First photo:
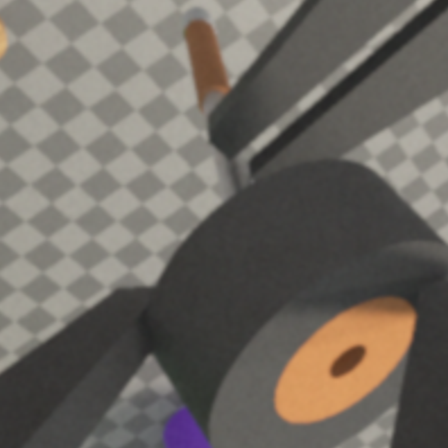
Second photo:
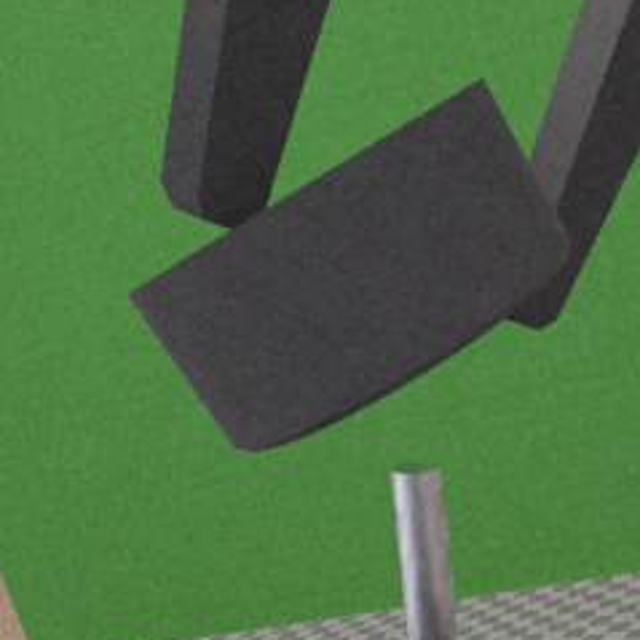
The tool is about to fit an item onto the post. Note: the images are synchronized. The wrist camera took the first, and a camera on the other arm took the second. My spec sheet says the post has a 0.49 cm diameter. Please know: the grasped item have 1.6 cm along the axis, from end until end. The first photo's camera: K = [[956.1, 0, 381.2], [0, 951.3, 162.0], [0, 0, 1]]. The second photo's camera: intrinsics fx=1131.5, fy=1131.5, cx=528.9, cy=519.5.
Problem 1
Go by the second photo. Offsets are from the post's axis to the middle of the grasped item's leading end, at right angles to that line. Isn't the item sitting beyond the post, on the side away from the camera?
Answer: No

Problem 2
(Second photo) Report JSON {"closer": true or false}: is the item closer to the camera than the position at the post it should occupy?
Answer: {"closer": true}

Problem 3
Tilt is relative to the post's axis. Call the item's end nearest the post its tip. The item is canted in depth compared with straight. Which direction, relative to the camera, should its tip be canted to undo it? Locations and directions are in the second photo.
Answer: Toward the camera

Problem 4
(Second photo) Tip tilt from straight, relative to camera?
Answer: 2° away from the camera.

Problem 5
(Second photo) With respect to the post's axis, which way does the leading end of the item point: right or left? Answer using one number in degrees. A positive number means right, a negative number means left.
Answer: 26

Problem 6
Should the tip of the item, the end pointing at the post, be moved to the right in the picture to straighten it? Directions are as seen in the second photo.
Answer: No
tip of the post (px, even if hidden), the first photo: [248, 239]
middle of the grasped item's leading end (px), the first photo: [275, 271]
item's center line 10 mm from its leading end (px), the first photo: [319, 325]
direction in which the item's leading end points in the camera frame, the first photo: [-0.58, -0.58, 0.57]
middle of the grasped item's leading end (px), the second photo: [404, 346]
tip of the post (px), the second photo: [416, 467]
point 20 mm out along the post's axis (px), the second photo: [395, 255]
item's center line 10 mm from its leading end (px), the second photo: [344, 249]
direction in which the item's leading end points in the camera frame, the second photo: [0.49, 0.81, 0.33]
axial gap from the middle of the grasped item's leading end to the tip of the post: 12.1 mm
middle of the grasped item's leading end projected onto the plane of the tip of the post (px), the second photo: [416, 475]
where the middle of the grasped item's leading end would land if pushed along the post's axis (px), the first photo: [262, 221]
